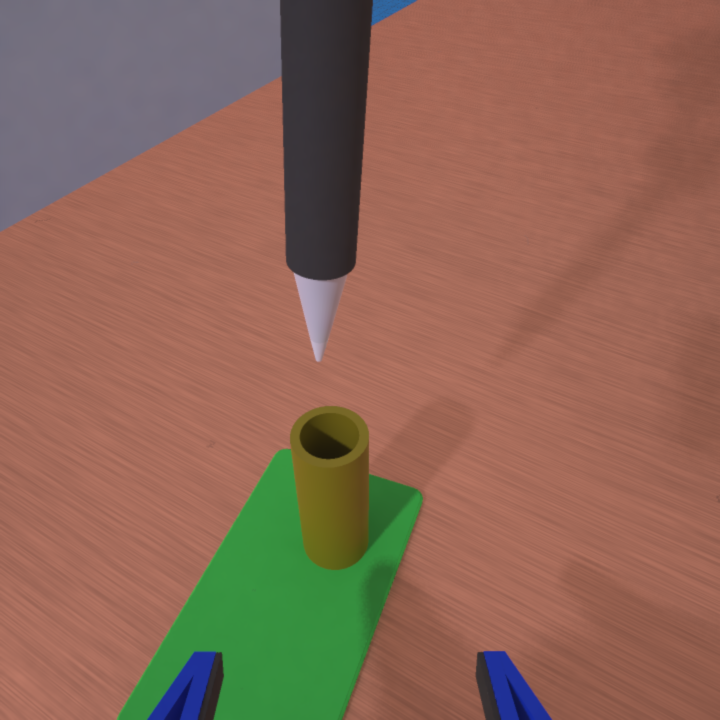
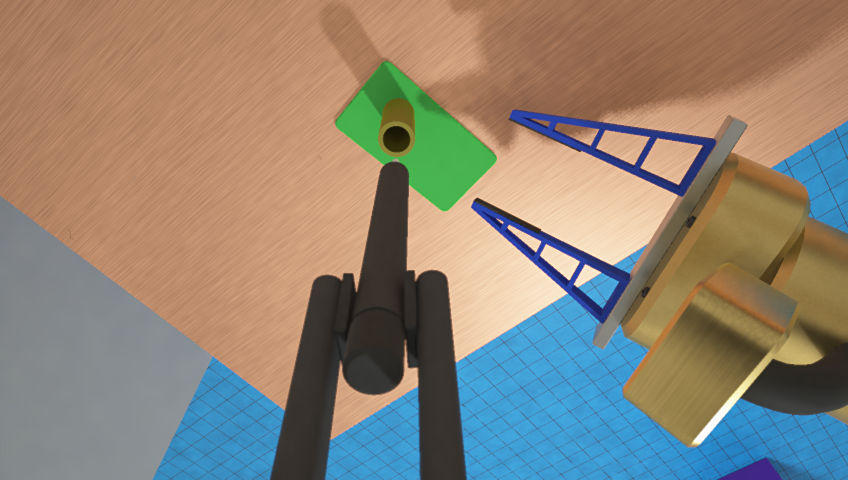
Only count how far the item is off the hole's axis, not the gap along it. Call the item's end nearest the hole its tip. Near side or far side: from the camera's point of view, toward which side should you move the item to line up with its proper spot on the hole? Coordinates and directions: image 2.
Near side

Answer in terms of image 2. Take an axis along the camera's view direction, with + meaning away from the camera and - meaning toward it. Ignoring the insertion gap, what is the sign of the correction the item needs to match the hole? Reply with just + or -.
-

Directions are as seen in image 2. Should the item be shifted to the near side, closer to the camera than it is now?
Yes

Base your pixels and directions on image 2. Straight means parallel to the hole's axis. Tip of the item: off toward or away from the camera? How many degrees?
Away, 4°
